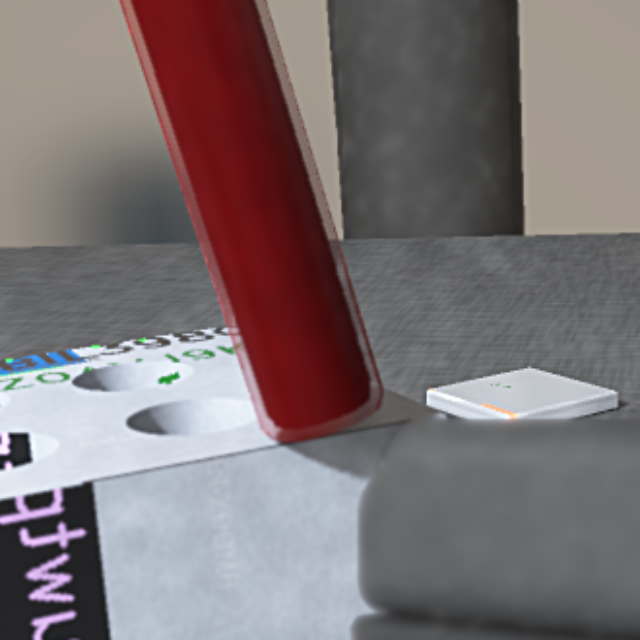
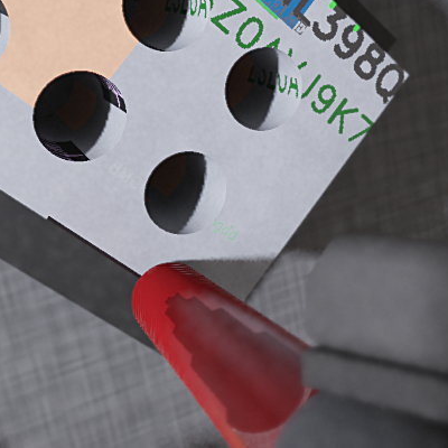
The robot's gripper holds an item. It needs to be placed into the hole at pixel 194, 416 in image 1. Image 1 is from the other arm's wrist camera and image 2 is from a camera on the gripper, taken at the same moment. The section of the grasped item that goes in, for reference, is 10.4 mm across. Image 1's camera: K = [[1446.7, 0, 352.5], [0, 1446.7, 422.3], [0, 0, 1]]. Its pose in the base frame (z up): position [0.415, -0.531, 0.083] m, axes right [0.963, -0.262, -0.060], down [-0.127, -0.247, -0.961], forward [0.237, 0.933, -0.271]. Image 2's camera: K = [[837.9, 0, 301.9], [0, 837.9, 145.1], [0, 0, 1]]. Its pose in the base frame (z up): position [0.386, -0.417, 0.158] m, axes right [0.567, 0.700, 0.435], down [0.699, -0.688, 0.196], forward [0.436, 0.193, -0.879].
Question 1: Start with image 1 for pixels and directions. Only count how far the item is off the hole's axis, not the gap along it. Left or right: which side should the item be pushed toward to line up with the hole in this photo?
left
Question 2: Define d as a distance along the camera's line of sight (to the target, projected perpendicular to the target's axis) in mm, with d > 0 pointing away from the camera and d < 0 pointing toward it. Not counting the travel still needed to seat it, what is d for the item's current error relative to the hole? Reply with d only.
-9.9
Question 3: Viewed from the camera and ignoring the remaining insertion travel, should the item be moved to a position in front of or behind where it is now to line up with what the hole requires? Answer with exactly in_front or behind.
behind
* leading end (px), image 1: [325, 419]
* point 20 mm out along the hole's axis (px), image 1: [172, 185]
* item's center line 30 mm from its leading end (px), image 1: [209, 51]
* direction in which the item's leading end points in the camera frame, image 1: [0.29, 0.92, 0.27]
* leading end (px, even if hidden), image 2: [168, 298]
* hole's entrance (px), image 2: [186, 193]
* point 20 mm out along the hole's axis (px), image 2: [239, 235]
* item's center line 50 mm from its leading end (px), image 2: [279, 402]
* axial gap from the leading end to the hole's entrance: 1.5 mm
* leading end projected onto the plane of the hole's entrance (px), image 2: [165, 294]
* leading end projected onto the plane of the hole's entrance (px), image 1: [326, 437]
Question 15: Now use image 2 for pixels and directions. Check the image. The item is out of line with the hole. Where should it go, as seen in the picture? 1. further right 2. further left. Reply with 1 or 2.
1
